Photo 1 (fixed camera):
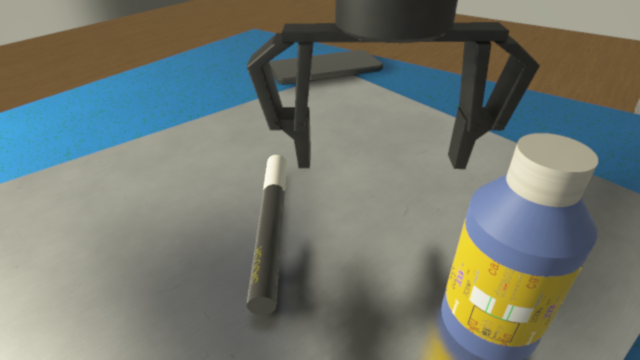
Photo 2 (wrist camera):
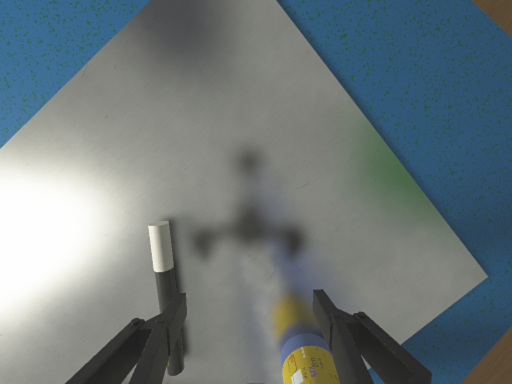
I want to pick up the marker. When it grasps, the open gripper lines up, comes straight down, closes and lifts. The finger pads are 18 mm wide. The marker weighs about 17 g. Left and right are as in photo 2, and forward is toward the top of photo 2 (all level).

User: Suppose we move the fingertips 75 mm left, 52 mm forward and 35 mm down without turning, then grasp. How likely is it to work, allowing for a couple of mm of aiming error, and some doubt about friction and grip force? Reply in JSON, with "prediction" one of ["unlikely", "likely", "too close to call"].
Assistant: {"prediction": "likely"}

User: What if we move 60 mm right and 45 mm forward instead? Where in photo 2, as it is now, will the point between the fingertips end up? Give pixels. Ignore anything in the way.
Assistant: (333, 242)

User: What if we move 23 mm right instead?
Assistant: (281, 301)
